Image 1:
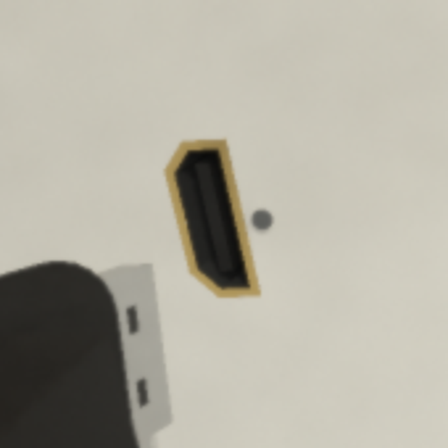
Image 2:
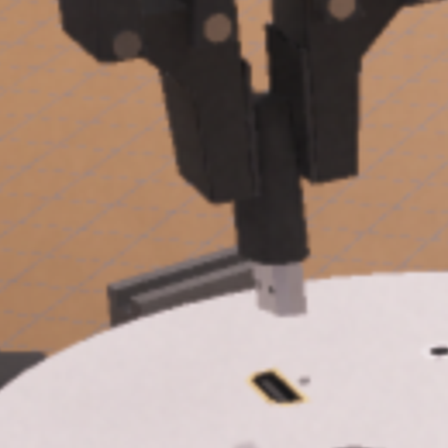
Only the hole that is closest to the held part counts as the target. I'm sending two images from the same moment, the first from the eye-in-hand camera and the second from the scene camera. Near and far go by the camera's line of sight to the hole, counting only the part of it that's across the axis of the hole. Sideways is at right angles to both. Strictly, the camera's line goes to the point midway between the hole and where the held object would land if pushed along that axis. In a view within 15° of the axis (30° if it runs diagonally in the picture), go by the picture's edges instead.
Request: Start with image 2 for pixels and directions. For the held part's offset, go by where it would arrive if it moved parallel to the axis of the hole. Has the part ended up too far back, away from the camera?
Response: No
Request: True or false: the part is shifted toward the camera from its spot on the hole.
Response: True
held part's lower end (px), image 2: (280, 310)
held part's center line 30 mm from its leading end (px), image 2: (259, 130)
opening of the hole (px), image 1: (210, 220)
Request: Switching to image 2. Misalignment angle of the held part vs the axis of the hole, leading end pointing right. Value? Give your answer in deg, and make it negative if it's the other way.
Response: 2
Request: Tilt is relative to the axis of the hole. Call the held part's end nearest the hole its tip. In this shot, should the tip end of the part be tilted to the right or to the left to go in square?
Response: It should be tilted to the left.
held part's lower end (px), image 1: (138, 344)
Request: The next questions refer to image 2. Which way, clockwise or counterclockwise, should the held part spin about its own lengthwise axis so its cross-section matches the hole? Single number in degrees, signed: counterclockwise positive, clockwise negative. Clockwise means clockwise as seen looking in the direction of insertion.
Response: 0
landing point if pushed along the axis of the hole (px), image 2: (287, 399)
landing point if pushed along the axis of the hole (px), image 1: (223, 272)
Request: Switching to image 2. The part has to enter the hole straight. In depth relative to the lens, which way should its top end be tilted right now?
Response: Toward the lens
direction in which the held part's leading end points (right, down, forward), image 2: [0.11, 0.97, 0.23]
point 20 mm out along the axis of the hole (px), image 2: (266, 277)
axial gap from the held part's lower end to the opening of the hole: 16.0 mm
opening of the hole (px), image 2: (275, 388)
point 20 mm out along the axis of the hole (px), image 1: (94, 305)
